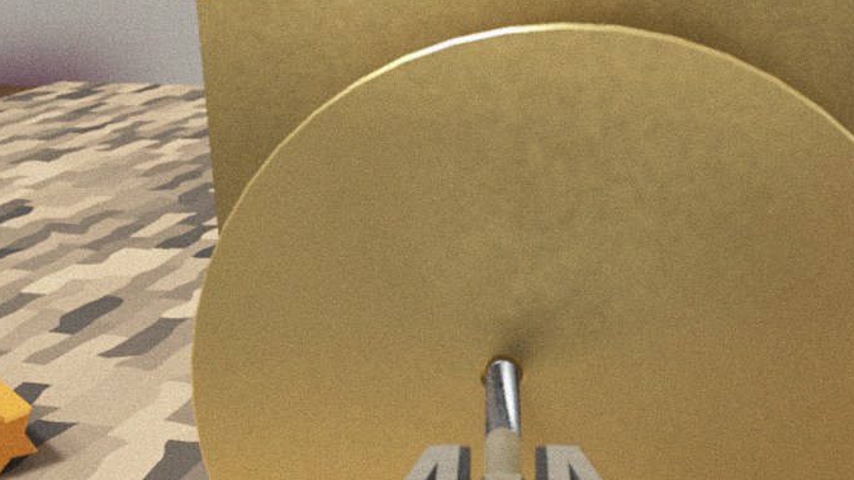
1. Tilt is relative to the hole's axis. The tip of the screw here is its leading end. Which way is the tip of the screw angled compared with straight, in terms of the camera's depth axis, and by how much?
Toward the camera, 2°

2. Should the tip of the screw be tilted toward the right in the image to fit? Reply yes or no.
yes

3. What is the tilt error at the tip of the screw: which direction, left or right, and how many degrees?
Left, 7°
